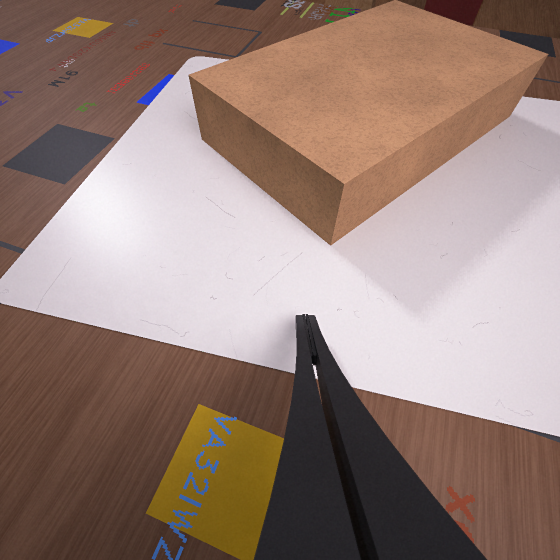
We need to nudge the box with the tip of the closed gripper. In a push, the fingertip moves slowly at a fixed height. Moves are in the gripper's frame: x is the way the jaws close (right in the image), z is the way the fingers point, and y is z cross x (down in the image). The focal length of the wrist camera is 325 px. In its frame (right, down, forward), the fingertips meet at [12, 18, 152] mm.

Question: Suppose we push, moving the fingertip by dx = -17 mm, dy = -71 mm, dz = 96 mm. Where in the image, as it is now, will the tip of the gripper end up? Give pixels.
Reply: [270, 157]

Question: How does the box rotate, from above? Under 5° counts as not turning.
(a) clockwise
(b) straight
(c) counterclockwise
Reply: a

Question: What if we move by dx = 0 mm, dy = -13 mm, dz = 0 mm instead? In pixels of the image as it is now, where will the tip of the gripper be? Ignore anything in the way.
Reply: [305, 292]
